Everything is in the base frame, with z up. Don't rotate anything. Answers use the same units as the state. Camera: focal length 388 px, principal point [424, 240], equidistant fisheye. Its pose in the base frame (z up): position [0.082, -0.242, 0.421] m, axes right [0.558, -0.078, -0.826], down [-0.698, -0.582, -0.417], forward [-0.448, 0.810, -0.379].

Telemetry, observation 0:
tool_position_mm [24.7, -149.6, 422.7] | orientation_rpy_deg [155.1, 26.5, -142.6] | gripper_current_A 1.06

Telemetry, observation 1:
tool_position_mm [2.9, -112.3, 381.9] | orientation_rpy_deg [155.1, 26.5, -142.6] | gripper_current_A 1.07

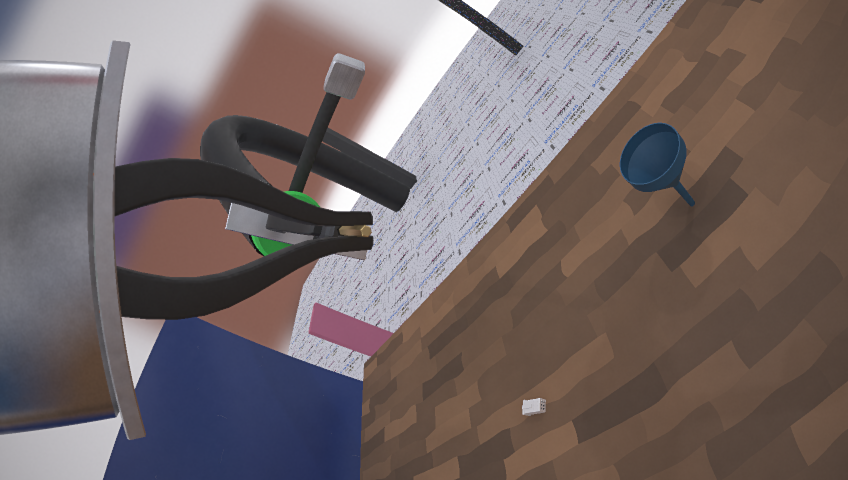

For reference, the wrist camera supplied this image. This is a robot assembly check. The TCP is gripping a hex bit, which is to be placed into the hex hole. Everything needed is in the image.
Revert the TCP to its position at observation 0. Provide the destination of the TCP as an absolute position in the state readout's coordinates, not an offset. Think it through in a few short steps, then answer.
Now at [2.9, -112.3, 381.9]
Move by [21.8, -37.3, 40.8]
x: 2.9 + 21.8 = 24.7
y: -112.3 - 37.3 = -149.6
z: 381.9 + 40.8 = 422.7
=> [24.7, -149.6, 422.7]
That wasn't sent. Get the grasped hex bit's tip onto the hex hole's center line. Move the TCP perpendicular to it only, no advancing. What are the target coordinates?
[2.9, -112.3, 381.9]
